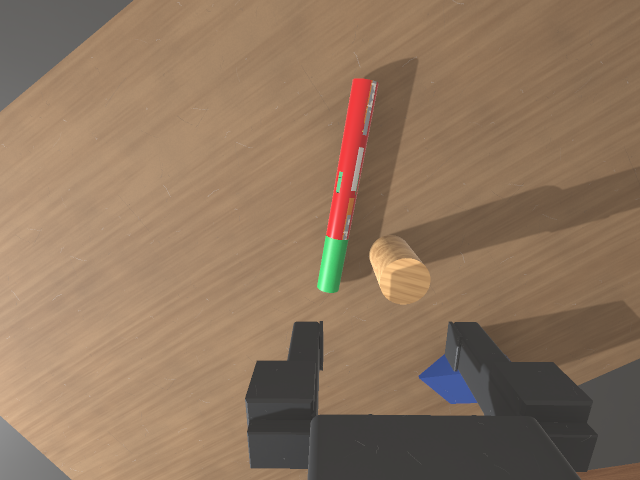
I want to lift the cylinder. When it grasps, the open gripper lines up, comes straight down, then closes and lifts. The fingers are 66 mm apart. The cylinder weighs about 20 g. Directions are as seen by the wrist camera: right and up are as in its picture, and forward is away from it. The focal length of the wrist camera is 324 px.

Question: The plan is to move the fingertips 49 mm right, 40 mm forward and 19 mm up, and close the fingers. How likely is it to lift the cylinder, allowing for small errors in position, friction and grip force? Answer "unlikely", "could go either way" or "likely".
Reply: unlikely

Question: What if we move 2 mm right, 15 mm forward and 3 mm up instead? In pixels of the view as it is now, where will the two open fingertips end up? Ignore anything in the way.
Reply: (326, 324) and (439, 324)

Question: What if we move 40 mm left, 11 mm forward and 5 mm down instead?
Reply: (253, 340) and (368, 340)

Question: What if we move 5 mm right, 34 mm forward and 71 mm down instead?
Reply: (330, 432) and (433, 433)

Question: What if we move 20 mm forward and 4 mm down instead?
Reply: (322, 333) and (433, 333)
